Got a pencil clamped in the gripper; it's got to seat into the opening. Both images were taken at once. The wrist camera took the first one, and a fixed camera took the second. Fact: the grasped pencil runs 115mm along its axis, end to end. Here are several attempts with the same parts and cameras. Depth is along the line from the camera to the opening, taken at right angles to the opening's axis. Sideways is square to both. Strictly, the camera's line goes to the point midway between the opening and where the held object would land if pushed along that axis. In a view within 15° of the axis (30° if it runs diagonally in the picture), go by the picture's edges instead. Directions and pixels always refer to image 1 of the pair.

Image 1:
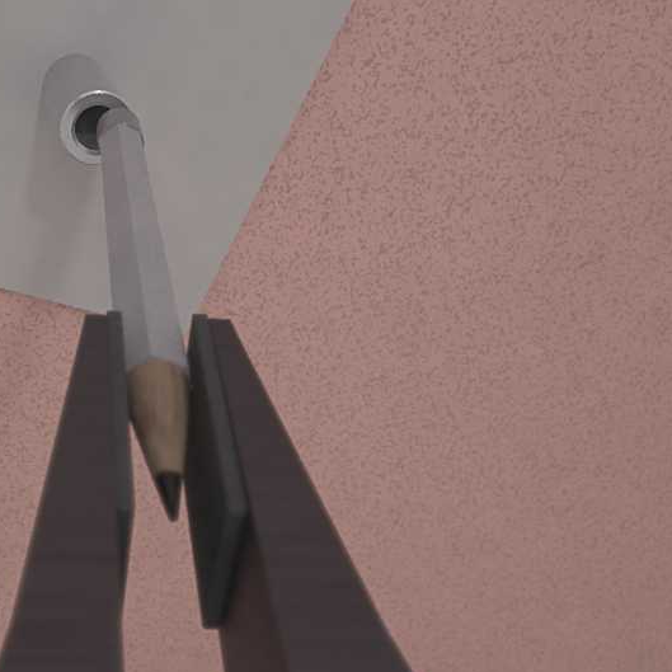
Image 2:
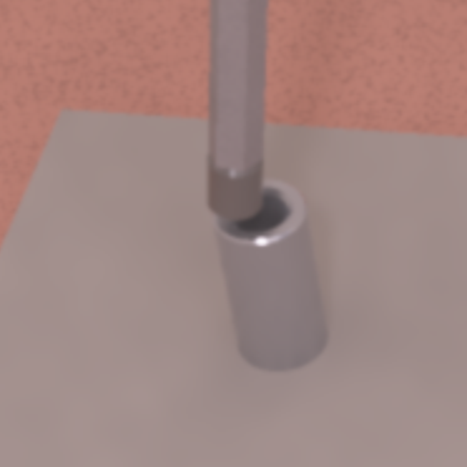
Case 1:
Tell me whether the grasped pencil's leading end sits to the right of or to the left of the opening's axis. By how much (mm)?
right, 4 mm
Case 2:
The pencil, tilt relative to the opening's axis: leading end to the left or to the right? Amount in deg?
right, 7°
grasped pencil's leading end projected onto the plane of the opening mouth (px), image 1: (116, 124)

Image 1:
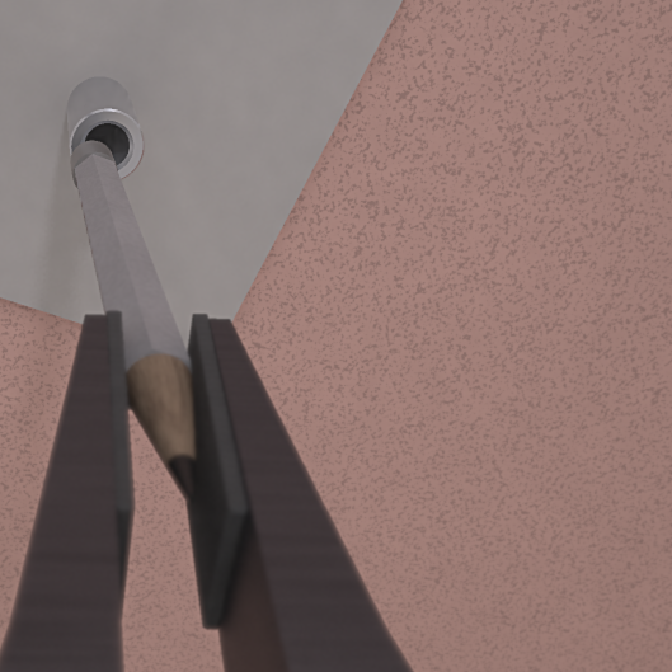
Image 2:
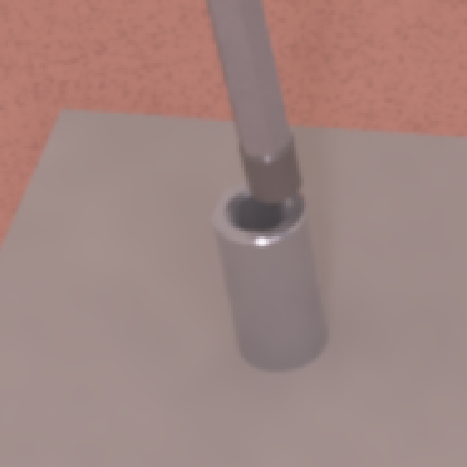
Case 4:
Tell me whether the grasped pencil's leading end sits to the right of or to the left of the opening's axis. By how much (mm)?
left, 4 mm
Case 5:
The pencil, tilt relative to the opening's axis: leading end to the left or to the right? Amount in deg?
left, 2°
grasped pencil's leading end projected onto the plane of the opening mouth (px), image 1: (91, 158)

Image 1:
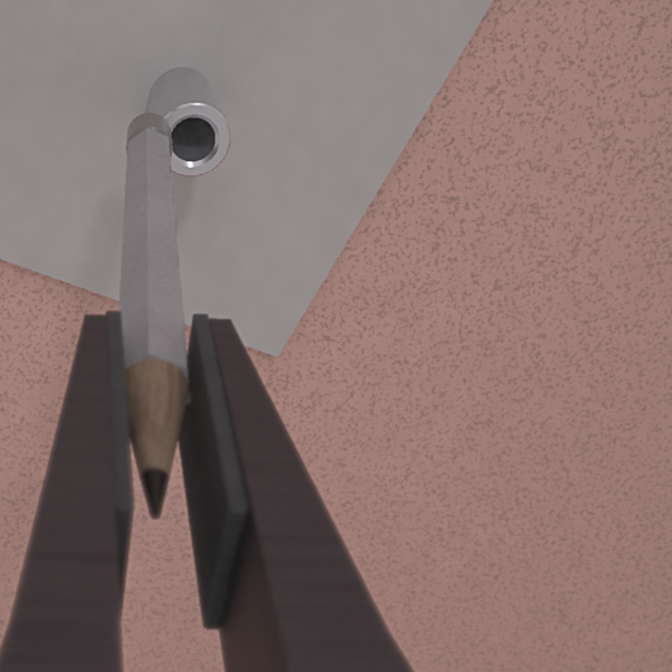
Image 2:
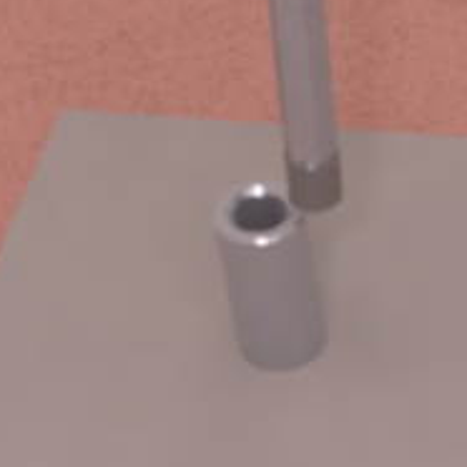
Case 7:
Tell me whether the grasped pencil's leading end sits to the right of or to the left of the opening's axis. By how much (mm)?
left, 9 mm
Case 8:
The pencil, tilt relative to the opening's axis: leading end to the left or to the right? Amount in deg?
right, 2°
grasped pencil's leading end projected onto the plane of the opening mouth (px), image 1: (148, 129)

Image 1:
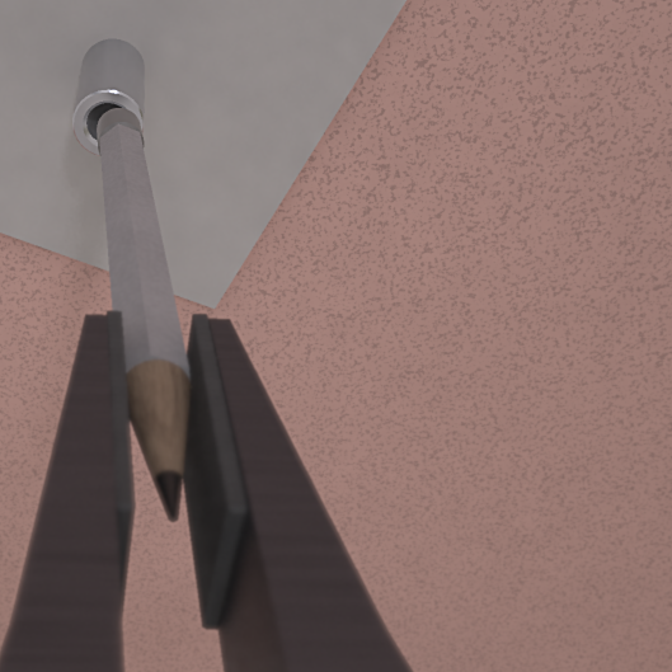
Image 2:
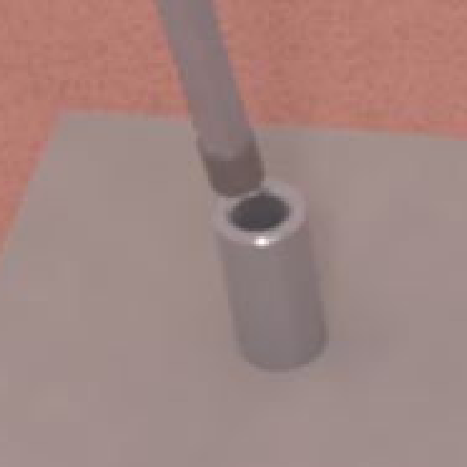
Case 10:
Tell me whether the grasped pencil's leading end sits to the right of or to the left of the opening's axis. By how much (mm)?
right, 2 mm
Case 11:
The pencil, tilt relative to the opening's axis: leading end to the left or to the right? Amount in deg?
left, 4°
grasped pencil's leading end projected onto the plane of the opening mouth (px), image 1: (120, 105)

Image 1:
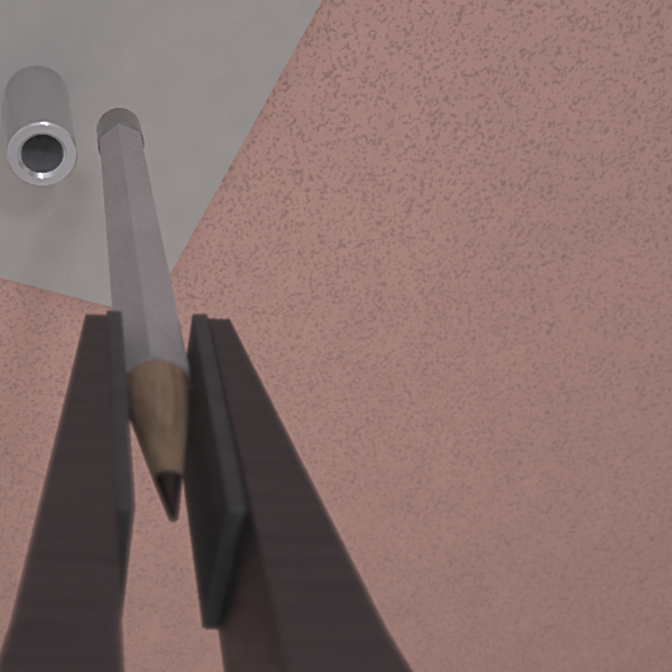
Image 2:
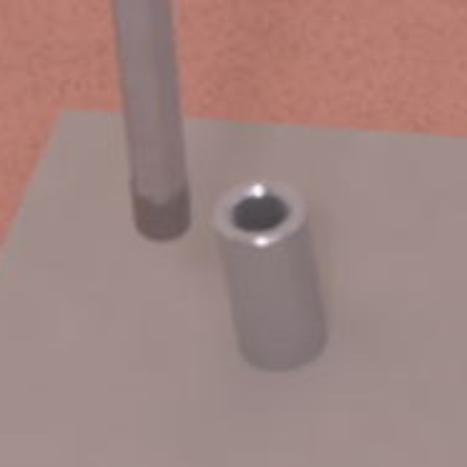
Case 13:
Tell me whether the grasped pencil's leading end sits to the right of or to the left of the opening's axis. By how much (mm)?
right, 17 mm
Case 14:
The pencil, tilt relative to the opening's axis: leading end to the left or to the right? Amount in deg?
right, 3°
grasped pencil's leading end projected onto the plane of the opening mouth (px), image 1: (112, 104)

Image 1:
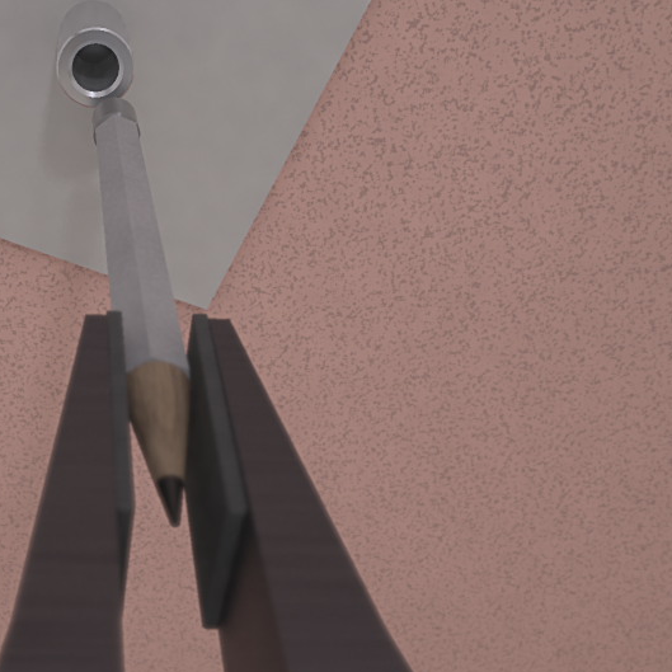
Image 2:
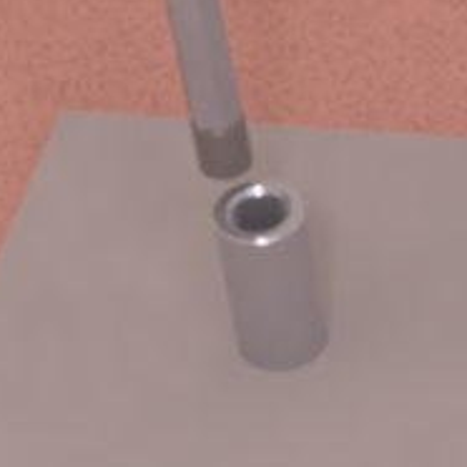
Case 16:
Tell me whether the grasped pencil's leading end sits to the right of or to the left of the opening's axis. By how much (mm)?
right, 3 mm
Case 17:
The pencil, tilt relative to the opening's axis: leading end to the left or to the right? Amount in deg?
0°
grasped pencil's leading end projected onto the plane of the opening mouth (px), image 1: (113, 114)
